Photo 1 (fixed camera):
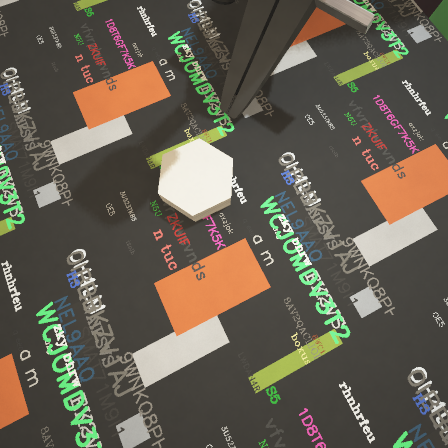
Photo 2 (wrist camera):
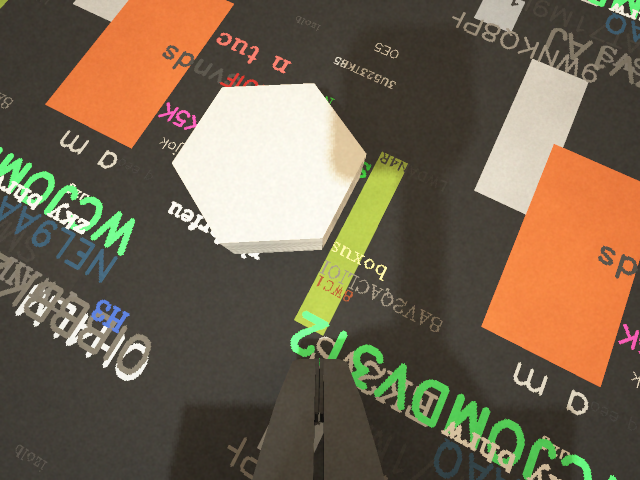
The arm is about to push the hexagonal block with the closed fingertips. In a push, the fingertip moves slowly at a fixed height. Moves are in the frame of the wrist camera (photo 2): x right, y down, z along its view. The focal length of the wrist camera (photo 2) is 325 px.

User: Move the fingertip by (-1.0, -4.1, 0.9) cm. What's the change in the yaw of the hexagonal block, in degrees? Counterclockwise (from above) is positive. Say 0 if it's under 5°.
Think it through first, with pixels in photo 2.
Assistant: The push goes from (319, 363) to (287, 224).
In photo 2, it goes mostly up.
The center of mass is at (273, 170).
The push's line passes through the center of mass.
Pushing up, through the center of mass, slides it with almost no turn.
Answer: 0

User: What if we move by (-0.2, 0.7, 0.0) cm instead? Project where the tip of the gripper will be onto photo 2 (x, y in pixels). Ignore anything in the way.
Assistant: (313, 387)

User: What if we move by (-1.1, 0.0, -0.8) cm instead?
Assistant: (279, 373)

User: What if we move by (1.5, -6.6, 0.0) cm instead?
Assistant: (370, 134)

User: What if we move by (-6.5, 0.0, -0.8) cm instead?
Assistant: (74, 375)

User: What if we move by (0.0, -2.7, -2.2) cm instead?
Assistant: (319, 280)

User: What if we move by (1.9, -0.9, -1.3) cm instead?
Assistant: (395, 348)
